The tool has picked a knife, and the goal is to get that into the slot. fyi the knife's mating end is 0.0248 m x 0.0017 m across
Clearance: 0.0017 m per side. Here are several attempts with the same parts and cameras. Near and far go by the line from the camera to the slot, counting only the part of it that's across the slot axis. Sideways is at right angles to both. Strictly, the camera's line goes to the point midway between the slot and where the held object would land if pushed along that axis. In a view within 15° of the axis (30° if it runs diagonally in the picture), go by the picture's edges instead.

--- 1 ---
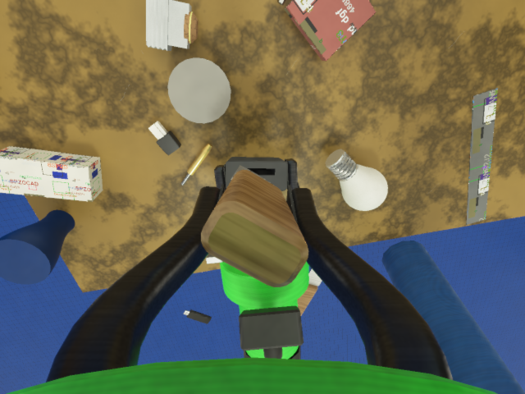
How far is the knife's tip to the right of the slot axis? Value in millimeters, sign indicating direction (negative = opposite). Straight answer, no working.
-1.4

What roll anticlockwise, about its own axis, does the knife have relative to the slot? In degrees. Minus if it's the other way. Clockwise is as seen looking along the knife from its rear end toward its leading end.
-30

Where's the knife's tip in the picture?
x=256, y=174

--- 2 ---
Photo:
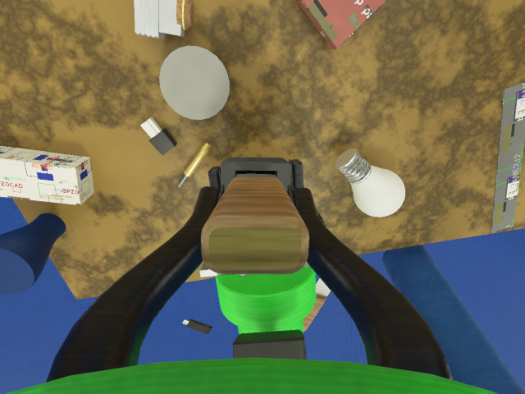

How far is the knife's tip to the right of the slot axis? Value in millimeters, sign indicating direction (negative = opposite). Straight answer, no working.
0.0

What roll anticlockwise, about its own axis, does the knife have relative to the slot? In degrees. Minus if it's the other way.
0

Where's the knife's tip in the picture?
x=256, y=174

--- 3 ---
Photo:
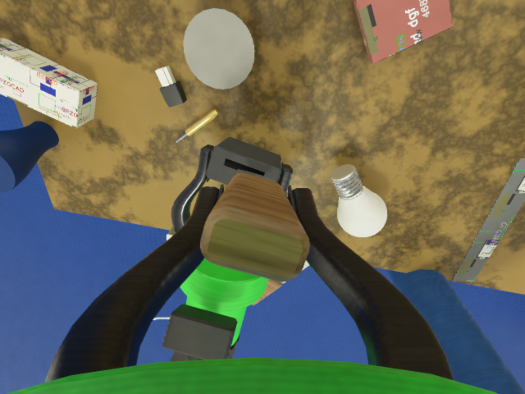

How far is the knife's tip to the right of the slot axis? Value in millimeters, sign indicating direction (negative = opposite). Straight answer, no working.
8.8

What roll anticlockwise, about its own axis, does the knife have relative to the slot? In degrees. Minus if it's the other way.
3

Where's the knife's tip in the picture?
x=256, y=174

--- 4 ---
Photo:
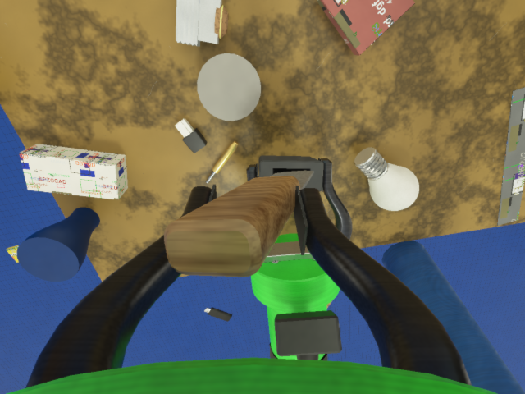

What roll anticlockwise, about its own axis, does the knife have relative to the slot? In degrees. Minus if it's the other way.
7

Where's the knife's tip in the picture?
x=295, y=171

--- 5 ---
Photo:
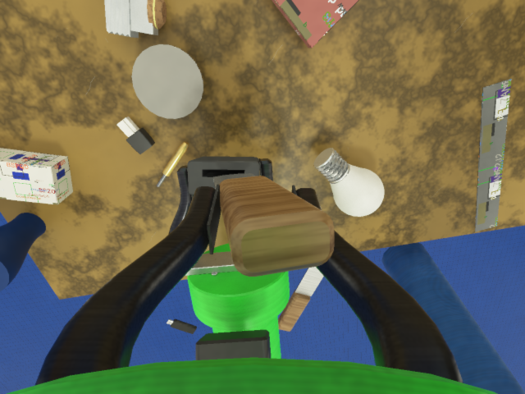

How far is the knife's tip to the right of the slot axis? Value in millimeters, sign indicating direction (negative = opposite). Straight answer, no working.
5.5

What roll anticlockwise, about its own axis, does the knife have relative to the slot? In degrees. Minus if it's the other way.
5

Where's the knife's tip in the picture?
x=231, y=175
